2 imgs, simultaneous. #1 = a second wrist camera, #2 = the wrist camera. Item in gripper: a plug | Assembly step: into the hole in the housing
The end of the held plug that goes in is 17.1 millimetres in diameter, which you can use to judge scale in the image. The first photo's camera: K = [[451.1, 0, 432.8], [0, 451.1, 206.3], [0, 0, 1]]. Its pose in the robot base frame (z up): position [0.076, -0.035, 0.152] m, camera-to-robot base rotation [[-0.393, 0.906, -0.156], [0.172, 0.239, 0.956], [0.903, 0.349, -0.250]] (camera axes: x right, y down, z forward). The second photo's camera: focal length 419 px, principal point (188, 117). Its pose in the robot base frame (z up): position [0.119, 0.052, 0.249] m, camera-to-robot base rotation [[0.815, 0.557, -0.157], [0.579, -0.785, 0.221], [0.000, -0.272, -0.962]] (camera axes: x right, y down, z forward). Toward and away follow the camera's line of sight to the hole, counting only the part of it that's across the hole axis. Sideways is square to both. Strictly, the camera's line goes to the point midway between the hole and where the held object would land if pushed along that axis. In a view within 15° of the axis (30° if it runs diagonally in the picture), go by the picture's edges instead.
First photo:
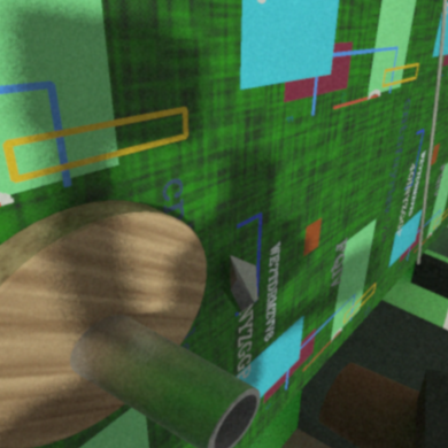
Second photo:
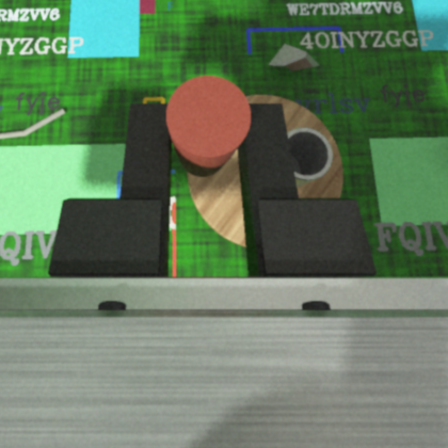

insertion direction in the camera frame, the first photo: [-0.90, -0.35, 0.25]
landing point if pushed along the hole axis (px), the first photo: (223, 331)
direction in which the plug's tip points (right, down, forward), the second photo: [0.00, 0.27, 0.96]
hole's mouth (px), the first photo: (236, 422)
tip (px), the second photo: (202, 153)
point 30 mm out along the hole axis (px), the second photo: (330, 136)
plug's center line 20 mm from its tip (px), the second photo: (204, 139)
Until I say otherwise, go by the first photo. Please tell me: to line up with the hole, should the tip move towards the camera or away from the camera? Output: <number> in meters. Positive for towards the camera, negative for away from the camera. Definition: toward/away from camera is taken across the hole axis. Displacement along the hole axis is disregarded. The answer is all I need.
-0.0389
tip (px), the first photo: (337, 392)
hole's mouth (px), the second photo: (305, 153)
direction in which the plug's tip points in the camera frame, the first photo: [-0.90, -0.35, 0.25]
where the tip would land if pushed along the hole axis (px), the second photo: (199, 170)
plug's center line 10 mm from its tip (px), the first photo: (374, 411)
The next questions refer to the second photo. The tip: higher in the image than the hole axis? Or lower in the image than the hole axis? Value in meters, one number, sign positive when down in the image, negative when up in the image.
0.0067
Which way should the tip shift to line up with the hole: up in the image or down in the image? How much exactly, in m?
0.0067 m up
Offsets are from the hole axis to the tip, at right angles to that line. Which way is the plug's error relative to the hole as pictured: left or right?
Left
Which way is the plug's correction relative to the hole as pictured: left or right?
Right
